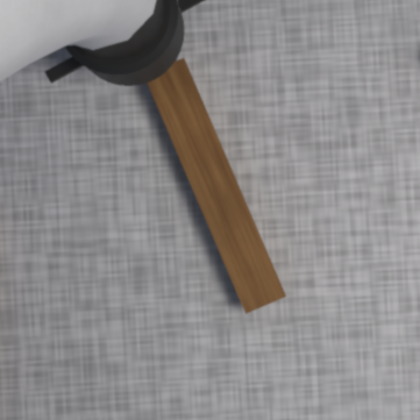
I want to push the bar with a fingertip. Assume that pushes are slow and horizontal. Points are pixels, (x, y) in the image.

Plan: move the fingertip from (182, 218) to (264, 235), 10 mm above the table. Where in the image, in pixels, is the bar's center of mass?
(215, 185)

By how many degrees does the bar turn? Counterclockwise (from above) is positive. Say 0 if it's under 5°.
22
